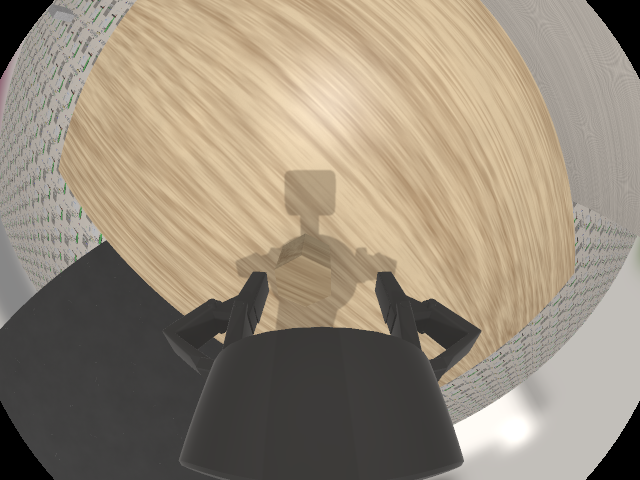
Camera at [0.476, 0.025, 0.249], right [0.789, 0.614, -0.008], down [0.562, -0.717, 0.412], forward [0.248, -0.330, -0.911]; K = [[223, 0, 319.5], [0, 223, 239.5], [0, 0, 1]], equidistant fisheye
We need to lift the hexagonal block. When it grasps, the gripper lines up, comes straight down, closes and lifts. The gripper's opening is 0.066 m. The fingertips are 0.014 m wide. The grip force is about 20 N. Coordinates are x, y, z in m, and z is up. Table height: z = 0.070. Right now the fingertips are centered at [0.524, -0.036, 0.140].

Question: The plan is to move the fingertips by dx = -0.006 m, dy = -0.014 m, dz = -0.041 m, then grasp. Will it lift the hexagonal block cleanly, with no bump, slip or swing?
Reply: Yes.

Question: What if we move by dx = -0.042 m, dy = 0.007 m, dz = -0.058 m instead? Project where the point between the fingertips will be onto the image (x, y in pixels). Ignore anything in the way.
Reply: [284, 205]

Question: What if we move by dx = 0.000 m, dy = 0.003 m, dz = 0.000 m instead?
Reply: [325, 278]

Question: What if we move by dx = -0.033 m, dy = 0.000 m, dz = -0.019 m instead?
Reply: [281, 238]

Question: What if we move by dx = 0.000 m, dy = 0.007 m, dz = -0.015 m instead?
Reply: [328, 262]
